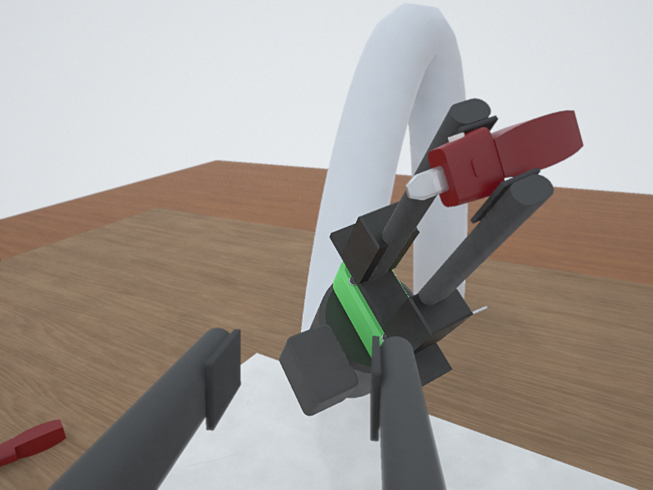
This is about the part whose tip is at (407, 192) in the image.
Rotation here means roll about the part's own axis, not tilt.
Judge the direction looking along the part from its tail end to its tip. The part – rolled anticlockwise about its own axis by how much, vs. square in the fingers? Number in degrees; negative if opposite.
+29

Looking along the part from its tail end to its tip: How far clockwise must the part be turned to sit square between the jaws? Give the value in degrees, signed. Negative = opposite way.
+29

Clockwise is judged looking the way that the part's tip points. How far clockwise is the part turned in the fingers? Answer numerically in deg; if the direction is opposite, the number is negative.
-29
